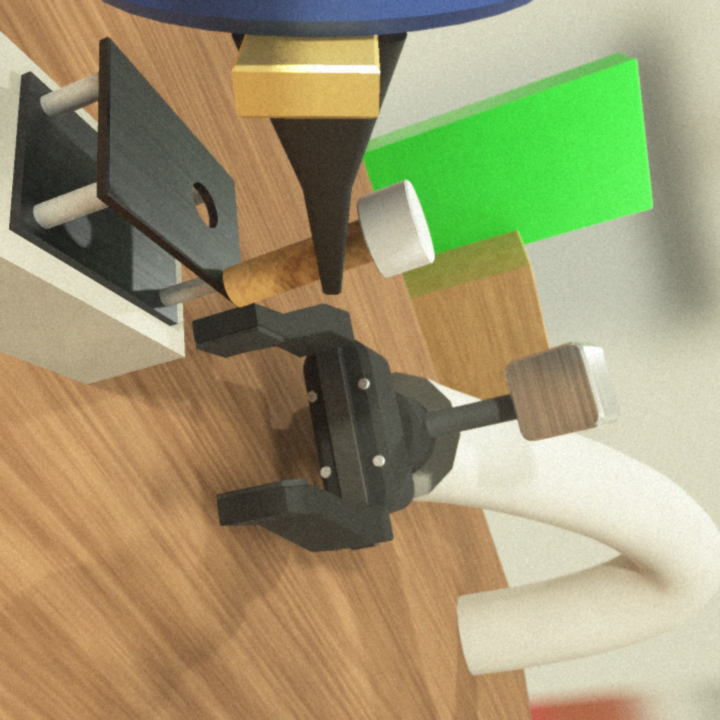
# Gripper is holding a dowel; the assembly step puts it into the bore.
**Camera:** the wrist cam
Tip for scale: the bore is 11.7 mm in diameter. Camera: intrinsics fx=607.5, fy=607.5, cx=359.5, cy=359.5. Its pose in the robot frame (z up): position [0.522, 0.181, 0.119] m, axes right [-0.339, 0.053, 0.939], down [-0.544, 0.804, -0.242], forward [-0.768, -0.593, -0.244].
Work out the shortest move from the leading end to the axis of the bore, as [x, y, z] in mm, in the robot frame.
[13.5, -16.7, 0.0]
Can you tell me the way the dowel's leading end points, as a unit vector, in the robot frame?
[-0.04, 0.02, -1.00]
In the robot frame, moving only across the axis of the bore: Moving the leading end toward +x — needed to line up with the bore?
yes
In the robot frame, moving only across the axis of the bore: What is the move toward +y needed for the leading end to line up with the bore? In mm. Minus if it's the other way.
-16.7
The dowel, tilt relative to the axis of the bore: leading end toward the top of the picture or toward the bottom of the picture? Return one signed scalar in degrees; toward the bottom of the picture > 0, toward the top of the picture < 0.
2
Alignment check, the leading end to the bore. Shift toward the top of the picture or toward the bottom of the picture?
up
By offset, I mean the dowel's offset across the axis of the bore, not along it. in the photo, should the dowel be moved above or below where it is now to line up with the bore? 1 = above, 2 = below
1
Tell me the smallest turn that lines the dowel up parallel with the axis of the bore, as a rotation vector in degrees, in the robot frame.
[-1, -2, 0]
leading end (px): (234, 287)
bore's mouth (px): (205, 205)
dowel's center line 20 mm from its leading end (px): (306, 261)
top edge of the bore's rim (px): (197, 181)
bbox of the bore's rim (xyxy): [192, 181, 217, 228]
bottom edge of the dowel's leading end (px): (242, 306)
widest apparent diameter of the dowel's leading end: 42 px
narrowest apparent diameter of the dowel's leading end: 17 px
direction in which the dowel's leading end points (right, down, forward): [-0.92, 0.28, 0.27]
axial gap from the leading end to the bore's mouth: 1.8 mm
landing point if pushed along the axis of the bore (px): (228, 289)
